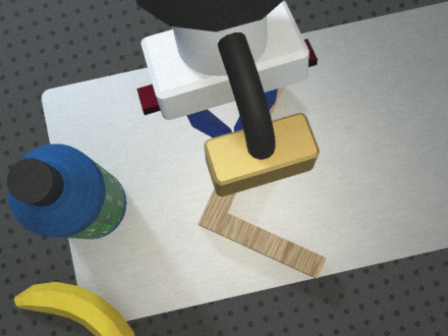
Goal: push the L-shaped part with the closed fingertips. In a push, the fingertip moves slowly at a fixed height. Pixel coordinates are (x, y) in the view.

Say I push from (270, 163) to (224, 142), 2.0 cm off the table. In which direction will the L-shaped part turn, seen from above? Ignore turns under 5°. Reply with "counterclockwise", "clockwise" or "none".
counterclockwise
